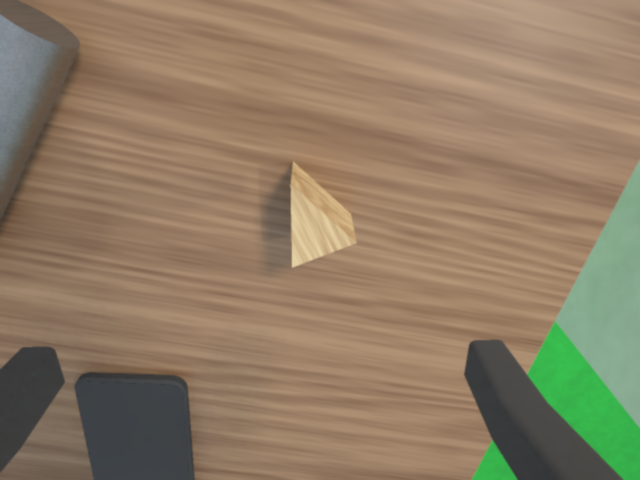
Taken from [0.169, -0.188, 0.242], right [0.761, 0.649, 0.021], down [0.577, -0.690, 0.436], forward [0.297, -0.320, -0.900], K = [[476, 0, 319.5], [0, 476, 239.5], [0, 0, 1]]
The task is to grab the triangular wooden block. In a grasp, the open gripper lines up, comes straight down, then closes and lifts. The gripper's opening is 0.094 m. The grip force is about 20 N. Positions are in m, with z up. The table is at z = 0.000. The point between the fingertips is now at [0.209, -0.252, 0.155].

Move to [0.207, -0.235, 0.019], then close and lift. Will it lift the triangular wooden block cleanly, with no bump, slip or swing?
No
